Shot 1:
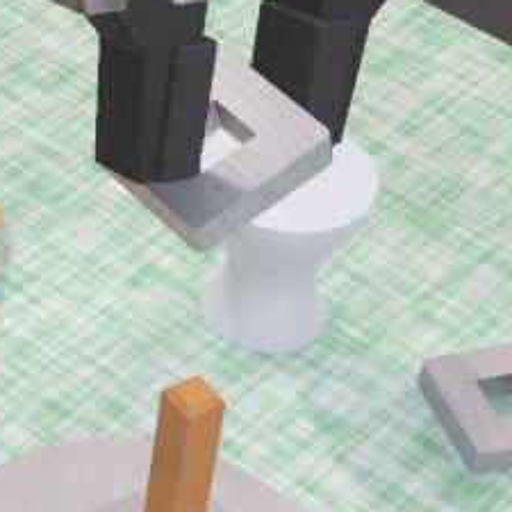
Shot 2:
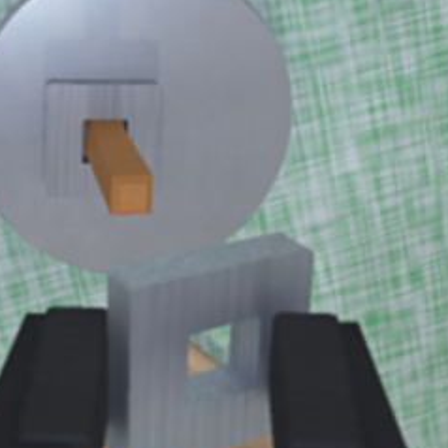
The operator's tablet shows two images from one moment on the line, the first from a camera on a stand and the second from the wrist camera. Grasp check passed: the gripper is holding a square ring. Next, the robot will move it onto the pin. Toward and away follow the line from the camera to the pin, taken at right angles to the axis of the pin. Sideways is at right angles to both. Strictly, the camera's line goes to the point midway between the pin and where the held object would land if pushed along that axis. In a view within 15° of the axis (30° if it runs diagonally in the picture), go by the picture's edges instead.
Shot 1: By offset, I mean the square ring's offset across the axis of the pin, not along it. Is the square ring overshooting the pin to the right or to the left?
left
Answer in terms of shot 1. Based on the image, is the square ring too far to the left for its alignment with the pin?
Yes
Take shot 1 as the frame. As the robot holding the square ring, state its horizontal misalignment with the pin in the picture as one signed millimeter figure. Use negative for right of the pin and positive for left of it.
+2.2 mm
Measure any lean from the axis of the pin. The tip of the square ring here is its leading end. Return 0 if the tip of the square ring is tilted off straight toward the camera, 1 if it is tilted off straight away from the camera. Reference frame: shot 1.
1
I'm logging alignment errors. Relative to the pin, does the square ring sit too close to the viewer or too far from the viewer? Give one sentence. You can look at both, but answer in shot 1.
It sits too far from the viewer.
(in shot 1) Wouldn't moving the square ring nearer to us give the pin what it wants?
Yes
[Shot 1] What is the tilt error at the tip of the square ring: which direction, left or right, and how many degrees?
Right, 14°
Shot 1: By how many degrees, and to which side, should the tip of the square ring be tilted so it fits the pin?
14° to the left
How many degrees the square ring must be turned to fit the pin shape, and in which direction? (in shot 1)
2° clockwise
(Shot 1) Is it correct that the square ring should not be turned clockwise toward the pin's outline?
No
